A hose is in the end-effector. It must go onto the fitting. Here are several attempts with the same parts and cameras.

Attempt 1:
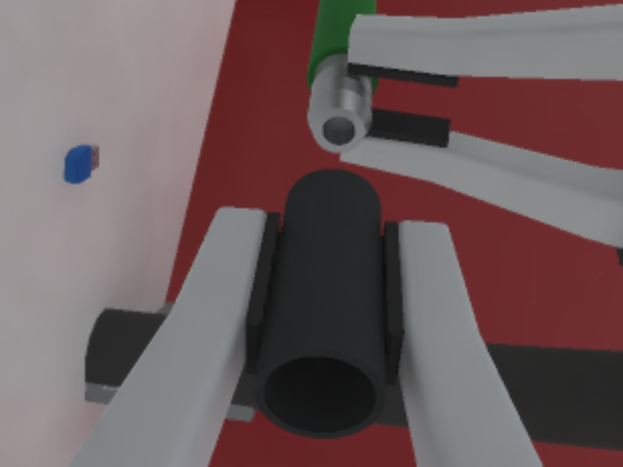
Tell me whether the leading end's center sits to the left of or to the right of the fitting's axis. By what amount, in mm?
0.0 mm
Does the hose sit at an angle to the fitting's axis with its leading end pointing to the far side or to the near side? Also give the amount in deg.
0°
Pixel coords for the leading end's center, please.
x=333, y=207
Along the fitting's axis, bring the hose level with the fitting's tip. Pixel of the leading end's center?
x=338, y=130

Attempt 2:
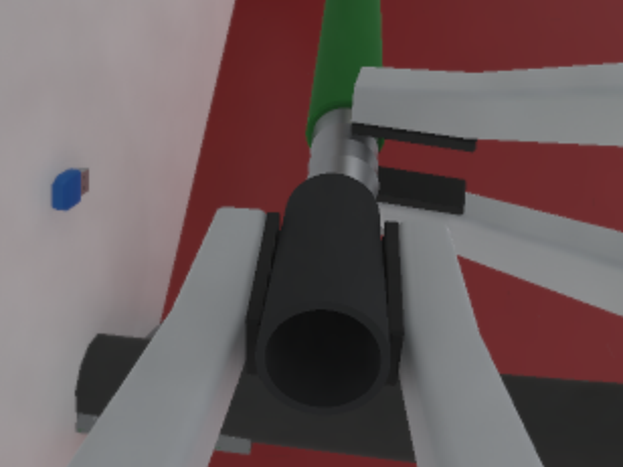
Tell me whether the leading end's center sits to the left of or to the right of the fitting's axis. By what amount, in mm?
left, 1.5 mm
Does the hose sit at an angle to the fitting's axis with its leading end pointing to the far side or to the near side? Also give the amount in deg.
far side, 12°
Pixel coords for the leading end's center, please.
x=332, y=216
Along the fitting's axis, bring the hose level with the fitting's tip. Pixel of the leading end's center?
x=333, y=198

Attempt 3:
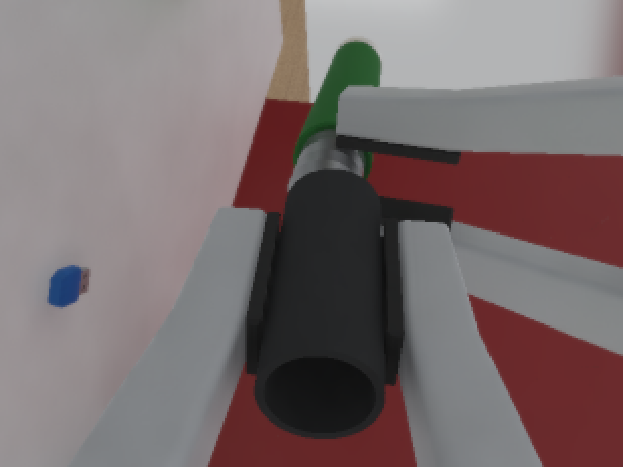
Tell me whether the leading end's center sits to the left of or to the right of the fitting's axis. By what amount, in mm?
right, 2.1 mm
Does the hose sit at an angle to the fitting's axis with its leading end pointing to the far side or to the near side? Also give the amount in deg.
near side, 12°
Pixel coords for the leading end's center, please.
x=333, y=207
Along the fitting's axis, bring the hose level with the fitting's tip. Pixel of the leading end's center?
x=334, y=199

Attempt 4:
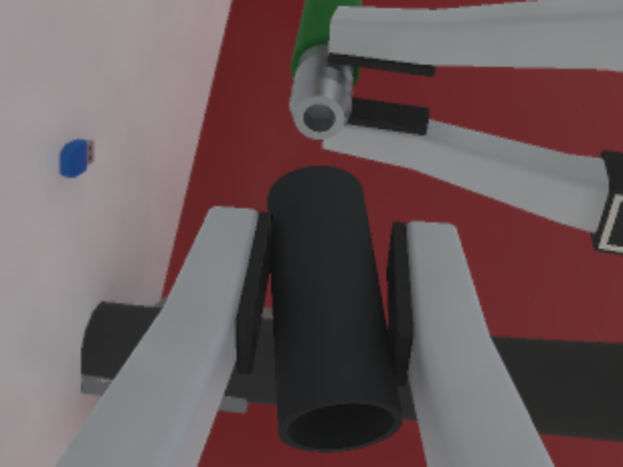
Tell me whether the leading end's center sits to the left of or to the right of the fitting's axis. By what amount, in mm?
right, 1.0 mm
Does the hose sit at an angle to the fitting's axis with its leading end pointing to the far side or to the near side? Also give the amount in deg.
near side, 14°
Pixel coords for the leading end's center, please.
x=315, y=196
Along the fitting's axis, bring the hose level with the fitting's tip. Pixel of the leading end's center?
x=325, y=107

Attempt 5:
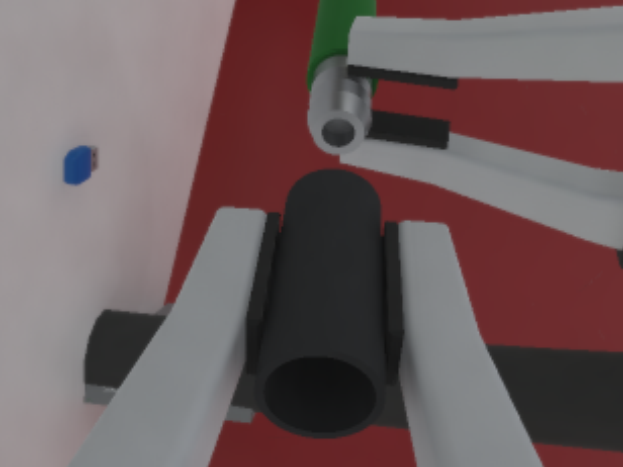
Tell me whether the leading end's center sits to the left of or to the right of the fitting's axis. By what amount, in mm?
0.0 mm
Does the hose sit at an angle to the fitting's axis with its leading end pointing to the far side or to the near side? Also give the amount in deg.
0°
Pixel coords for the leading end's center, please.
x=333, y=207
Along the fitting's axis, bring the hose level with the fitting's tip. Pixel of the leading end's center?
x=338, y=132

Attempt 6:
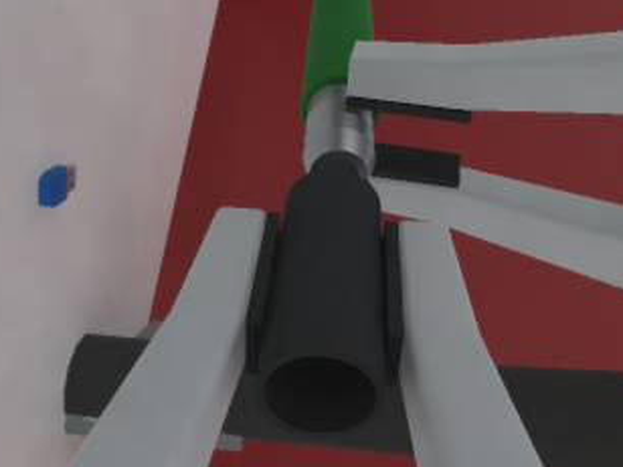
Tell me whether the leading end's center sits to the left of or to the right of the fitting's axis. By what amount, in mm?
left, 0.9 mm
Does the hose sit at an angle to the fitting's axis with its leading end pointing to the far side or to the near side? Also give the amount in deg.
0°
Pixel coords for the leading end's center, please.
x=333, y=207
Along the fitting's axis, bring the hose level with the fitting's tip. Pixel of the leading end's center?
x=333, y=182

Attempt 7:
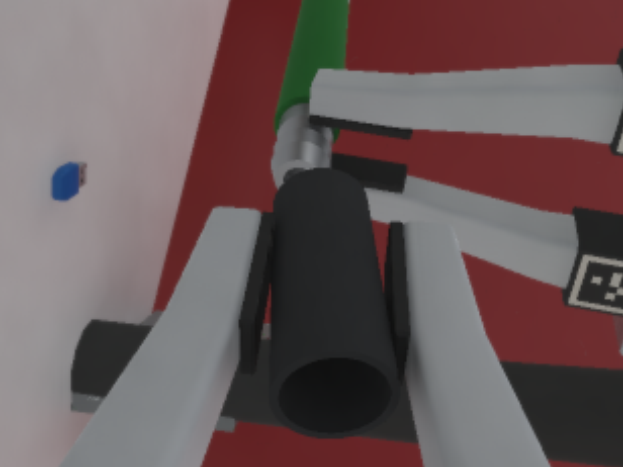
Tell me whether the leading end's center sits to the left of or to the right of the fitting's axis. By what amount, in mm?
right, 4.8 mm
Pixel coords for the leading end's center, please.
x=320, y=206
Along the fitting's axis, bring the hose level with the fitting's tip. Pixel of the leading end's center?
x=328, y=121
